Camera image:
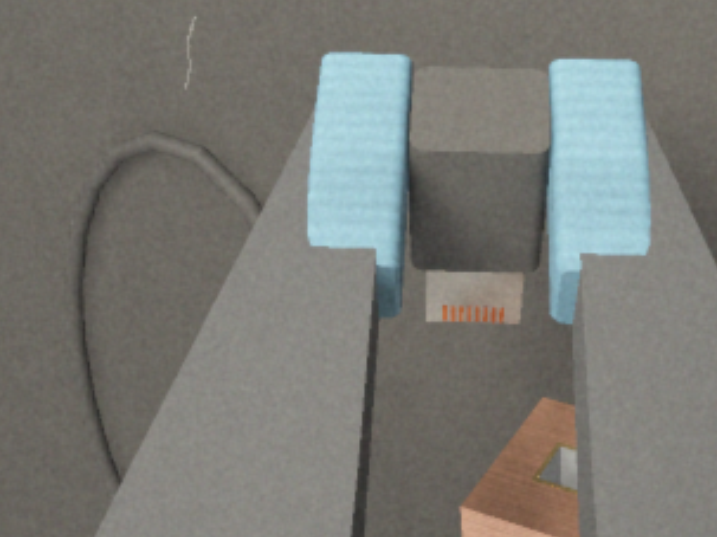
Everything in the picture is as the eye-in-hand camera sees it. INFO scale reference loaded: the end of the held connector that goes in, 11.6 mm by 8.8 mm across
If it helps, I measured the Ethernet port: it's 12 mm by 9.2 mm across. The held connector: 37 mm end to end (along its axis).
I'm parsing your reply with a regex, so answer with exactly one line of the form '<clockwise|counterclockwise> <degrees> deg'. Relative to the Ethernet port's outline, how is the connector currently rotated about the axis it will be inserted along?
counterclockwise 26 deg
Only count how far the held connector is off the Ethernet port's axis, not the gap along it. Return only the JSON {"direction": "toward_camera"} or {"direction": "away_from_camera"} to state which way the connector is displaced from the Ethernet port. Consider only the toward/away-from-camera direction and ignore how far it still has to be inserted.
{"direction": "away_from_camera"}
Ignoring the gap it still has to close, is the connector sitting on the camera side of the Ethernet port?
No
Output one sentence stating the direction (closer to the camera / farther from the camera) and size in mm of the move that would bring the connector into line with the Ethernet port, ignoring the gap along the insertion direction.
Move it 3.6 mm closer to the camera.
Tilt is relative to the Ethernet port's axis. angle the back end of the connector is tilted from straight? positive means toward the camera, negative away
+26°
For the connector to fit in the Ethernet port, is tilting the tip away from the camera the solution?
No
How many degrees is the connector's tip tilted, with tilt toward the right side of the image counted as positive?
-4°
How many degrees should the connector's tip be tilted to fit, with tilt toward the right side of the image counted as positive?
4°
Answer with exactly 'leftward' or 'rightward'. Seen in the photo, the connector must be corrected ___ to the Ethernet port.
rightward
